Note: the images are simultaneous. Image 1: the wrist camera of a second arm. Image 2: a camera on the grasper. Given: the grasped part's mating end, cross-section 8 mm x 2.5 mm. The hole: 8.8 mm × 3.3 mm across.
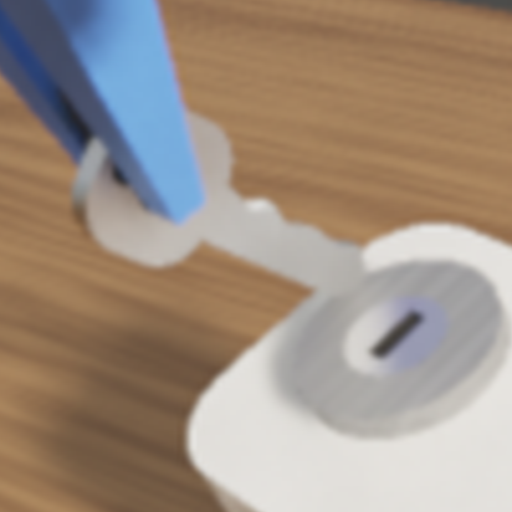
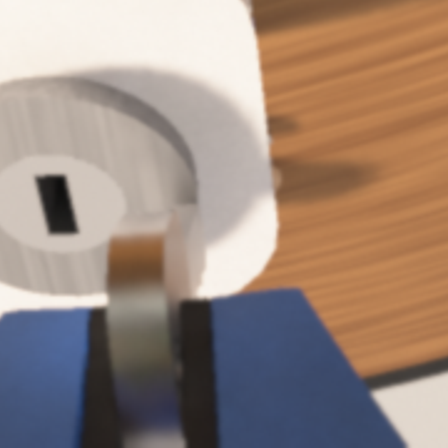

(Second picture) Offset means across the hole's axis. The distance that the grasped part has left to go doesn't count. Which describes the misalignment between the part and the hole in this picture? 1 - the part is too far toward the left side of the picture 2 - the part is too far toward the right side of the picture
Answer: 2
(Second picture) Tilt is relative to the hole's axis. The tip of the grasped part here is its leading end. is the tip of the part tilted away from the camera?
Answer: yes
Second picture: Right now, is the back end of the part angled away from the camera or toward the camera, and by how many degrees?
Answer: Toward the camera, 30 degrees
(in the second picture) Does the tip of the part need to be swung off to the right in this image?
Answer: No.
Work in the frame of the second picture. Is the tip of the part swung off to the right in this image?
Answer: Yes.
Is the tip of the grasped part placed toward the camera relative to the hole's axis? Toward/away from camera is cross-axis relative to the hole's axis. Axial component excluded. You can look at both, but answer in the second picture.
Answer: No
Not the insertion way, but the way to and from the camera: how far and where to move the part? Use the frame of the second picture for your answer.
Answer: 2.9 mm closer to the camera
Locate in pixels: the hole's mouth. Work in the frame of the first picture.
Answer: [396, 335]
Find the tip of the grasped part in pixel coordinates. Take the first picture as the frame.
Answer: [357, 274]
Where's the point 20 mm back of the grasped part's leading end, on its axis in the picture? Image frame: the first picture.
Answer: [257, 228]
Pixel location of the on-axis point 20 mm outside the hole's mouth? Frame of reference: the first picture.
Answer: [341, 221]
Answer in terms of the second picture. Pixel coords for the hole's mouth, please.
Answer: [57, 205]
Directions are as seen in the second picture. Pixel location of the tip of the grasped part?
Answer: [192, 234]
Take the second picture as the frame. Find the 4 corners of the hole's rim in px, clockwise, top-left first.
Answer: [33, 175], [65, 173], [79, 234], [48, 235]
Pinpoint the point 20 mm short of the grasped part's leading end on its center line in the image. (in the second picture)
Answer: [178, 280]
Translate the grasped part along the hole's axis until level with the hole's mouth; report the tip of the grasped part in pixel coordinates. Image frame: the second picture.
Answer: [191, 230]
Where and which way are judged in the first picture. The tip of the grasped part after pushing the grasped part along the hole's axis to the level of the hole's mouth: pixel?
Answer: [359, 278]
